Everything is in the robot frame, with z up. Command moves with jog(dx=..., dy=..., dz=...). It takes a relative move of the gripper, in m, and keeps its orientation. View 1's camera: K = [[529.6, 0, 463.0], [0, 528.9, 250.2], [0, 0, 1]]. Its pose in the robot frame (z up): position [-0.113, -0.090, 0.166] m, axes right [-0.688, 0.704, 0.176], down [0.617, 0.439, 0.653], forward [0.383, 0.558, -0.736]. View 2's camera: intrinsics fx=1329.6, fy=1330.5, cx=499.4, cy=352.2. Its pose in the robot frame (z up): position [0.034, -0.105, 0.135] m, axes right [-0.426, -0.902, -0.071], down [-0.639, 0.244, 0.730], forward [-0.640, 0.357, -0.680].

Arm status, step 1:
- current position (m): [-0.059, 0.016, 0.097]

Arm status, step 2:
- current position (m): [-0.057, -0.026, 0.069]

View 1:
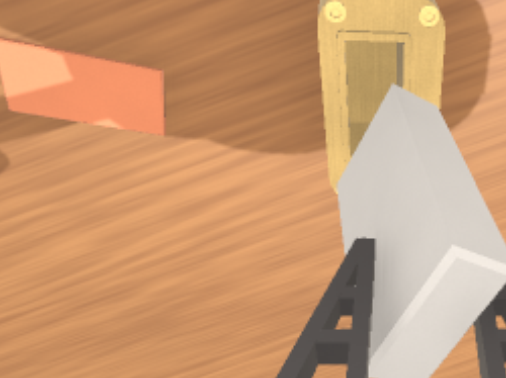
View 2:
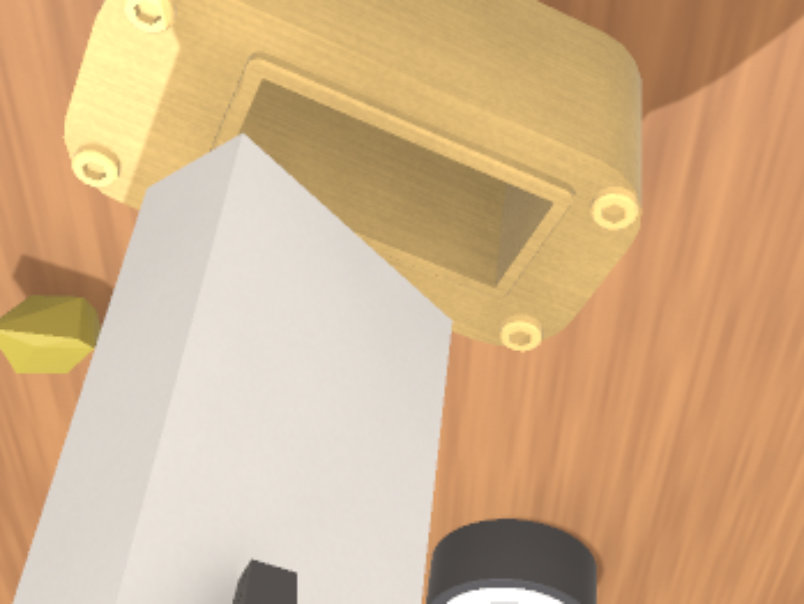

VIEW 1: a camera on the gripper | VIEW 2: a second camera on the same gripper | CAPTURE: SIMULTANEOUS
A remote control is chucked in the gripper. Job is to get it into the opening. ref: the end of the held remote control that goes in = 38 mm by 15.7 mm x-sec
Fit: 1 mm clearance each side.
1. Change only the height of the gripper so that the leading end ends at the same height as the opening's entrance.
jog(dx=0.000, dy=0.000, dz=-0.013)
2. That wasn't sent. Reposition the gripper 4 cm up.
jog(dx=0.000, dy=0.000, dz=0.040)
